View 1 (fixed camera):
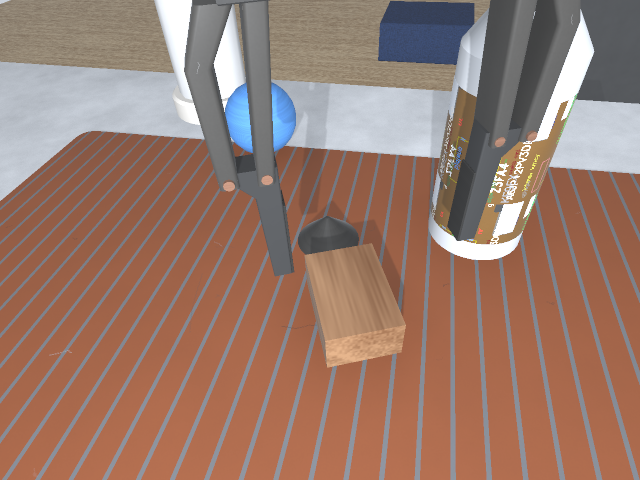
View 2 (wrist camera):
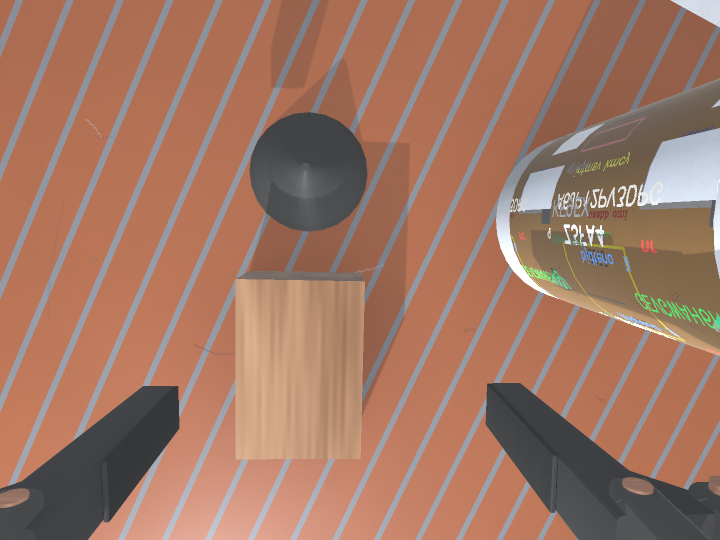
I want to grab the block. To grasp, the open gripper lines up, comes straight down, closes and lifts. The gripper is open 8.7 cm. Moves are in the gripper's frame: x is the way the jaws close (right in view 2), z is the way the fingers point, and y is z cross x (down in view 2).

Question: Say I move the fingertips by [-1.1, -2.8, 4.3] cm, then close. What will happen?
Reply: It's held firmly, and lifts cleanly.

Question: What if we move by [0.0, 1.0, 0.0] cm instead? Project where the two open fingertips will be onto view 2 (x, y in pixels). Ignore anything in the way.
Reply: [180, 441] and [484, 437]

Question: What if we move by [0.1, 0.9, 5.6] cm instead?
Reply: [228, 376] and [446, 375]
